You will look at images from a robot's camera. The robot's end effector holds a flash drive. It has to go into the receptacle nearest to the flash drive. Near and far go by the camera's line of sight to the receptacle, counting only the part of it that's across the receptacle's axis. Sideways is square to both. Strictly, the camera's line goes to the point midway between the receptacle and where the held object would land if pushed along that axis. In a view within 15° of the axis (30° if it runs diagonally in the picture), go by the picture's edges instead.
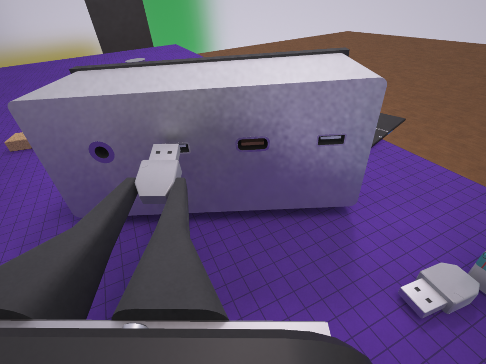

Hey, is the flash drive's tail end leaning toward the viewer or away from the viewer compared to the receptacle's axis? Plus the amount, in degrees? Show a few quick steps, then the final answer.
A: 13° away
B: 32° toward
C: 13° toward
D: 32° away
Tip at (167, 147)
30 mm back along its center line: (154, 199)
If it were straight, that would be at (147, 184)
The difference has a component of 12.6 px away from the viewer
At about 1.92 px/mm, that's 12.6 / 1.92 = 6.6 mm
Its tail end leans asin(6.6 / 30) = 13° that way, so its tip points toward the viewer
Answer: A
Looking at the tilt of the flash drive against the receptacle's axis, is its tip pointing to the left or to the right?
Left
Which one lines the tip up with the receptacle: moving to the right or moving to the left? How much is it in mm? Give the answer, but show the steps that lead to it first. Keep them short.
Tip at (167, 147), receptacle at (176, 148)
Gap along the axis ≈ 4.3 mm
Pushed straight in, it lands at (169, 142)
Its miss has a component of 8.5 px to the left
Scale that way ≈ 2.13 px/mm
Offset = 8.5 / 2.13 = 4.0 mm
Answer: Right, 4.0 mm
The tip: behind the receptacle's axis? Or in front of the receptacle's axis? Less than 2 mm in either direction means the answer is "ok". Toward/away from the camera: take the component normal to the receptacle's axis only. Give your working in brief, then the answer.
Tip at (167, 147), receptacle at (176, 148)
Gap along the axis ≈ 4.3 mm
Pushed straight in, it lands at (169, 142)
Its miss has a component of 2.0 px toward the viewer
Scale that way ≈ 1.73 px/mm
Offset = 2.0 / 1.73 = 1.2 mm
Answer: ok
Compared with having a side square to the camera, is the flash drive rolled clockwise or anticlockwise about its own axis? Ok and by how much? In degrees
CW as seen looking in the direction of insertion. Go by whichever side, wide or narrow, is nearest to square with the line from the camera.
Anticlockwise, 23°
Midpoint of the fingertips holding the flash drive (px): (157, 183)
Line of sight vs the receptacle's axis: 32°
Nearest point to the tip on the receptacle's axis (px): (174, 152)
